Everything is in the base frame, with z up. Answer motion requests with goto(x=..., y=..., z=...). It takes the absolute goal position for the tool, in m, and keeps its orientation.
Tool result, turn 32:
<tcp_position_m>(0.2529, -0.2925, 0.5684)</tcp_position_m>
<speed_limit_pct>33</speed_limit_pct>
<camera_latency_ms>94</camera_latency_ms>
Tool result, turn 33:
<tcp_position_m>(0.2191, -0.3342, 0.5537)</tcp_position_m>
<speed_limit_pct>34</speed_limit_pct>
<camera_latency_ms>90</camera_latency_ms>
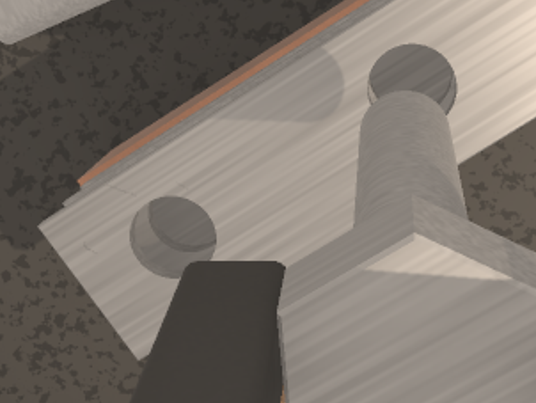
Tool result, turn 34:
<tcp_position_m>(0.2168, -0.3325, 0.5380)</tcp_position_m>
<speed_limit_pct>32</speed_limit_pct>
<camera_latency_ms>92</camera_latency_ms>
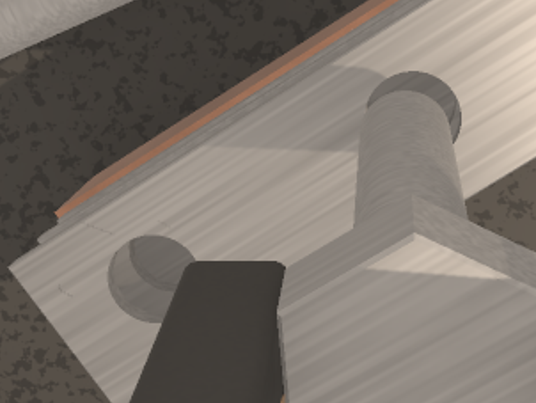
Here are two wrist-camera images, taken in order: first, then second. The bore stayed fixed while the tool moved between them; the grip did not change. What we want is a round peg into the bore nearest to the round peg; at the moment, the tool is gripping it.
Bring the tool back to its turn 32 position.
goto(x=0.2529, y=-0.2925, z=0.5684)

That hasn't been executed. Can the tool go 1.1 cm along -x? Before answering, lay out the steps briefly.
Now at (0.2168, -0.3325, 0.5380)
Move by (-0.0110, 0.0000, 0.0000)
x: 0.2168 - 0.0110 = 0.2058
y: -0.3325 + 0.0000 = -0.3325
z: 0.5380 + 0.0000 = 0.5380
Answer: goto(x=0.2058, y=-0.3325, z=0.5380)

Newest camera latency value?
92 ms
